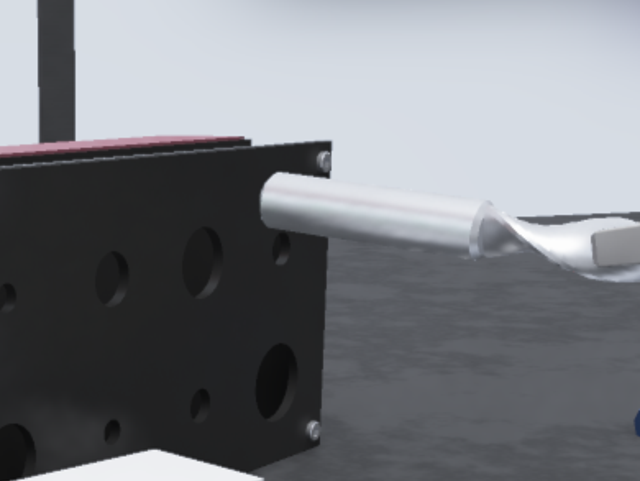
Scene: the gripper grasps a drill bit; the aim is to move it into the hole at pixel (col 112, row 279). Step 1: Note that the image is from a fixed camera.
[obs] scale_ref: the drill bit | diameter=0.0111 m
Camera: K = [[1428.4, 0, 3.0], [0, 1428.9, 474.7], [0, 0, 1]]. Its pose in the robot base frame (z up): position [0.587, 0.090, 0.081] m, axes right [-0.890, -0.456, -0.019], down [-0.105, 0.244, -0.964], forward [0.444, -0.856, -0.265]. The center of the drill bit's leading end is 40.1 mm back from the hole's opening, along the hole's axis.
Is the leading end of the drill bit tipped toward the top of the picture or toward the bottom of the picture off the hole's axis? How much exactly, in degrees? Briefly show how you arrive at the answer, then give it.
Leading end at (270, 199)
50 mm back along its center line: (509, 234)
If it were straight, that would be at (509, 210)
The difference has a component of 23.8 px toward the bottom of the picture
At about 5.63 px/mm, that's 23.8 / 5.63 = 4.2 mm
Its back end leans asin(4.2 / 50) = 5° that way, so its leading end points toward the top of the picture
Answer: up, 5 degrees

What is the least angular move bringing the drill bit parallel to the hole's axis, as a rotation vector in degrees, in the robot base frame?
[1, 5, -2]

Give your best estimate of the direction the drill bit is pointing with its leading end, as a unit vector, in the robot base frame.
[0.97, -0.23, 0.09]

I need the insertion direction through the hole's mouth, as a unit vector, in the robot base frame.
[0.97, -0.26, 0.00]

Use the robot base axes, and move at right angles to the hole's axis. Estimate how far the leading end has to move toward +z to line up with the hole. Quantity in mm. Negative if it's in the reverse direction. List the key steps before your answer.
Move toward the bottom of the picture ≈ 19.1 mm, along [0.03, 0.13, -0.99]
Move further from the camera ≈ 1.7 mm, along [-0.26, -0.96, -0.13]
z: 19.1 × -0.99 + 1.7 × -0.13 = -19.1 mm
Answer: -19.1

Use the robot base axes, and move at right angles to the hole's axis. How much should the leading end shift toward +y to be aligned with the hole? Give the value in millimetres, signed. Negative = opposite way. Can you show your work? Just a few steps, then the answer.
Move toward the bottom of the picture ≈ 19.1 mm, along [0.03, 0.13, -0.99]
Move further from the camera ≈ 1.7 mm, along [-0.26, -0.96, -0.13]
y: 19.1 × 0.13 + 1.7 × -0.96 = 0.9 mm
Answer: 0.9

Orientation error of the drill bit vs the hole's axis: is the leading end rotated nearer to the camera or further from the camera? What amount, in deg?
nearer, 3 degrees

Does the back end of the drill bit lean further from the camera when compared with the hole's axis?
yes

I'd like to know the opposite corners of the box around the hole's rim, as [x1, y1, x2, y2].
[95, 251, 129, 306]

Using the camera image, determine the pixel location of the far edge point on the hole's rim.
(129, 279)

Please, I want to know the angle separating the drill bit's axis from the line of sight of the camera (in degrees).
61 degrees

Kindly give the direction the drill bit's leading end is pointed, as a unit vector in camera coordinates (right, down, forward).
[-0.76, -0.24, 0.60]

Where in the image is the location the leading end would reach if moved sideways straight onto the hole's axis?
(265, 293)

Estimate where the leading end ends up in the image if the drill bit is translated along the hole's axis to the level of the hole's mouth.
(114, 192)
